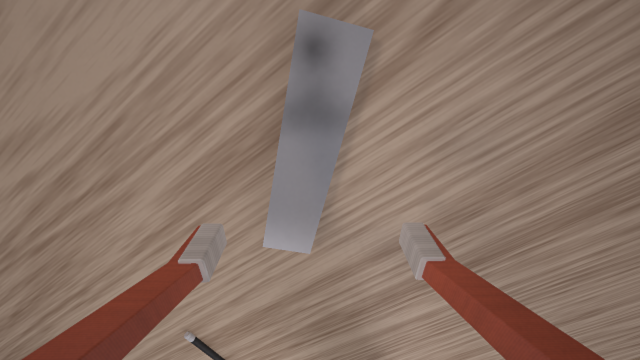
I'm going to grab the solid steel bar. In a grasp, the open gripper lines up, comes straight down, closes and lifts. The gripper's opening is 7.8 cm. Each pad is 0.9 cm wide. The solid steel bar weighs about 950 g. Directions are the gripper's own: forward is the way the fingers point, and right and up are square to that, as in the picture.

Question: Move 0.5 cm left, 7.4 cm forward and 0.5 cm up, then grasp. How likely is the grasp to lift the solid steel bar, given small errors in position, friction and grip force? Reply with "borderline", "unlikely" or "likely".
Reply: likely

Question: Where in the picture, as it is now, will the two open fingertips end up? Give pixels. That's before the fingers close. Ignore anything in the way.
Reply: (251, 157) and (361, 158)

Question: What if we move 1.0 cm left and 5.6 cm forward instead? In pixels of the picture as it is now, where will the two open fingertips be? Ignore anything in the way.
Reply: (239, 175) and (358, 175)

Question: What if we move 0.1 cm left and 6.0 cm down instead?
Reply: (242, 316) and (379, 313)

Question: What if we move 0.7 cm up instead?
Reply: (222, 220) and (403, 219)

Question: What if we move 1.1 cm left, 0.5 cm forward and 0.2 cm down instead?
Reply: (206, 230) and (373, 229)
